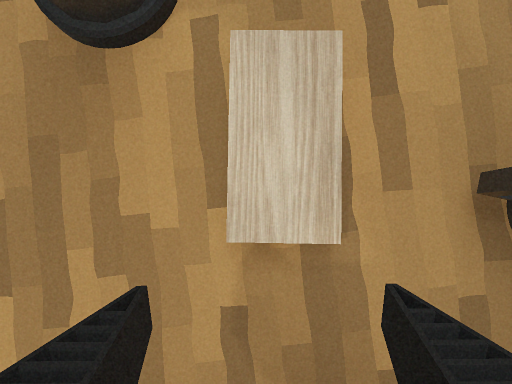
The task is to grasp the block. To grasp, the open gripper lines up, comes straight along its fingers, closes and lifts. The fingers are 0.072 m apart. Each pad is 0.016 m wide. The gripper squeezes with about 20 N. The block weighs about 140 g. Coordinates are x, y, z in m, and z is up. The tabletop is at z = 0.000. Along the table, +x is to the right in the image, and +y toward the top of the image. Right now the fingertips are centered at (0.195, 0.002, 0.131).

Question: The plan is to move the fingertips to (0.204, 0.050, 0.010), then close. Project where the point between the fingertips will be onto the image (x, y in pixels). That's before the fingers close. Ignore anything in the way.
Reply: (281, 179)

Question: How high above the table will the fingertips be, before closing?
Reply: 0.010 m

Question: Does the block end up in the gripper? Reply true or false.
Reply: true

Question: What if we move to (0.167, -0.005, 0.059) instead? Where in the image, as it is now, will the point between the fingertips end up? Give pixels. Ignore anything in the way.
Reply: (206, 290)

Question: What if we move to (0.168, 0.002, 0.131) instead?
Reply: (180, 305)

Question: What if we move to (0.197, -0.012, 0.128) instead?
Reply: (272, 350)

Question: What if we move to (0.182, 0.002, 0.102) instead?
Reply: (230, 289)

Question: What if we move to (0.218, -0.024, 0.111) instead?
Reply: (331, 370)

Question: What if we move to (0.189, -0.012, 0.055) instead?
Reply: (252, 301)

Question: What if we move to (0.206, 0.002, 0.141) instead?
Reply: (306, 313)
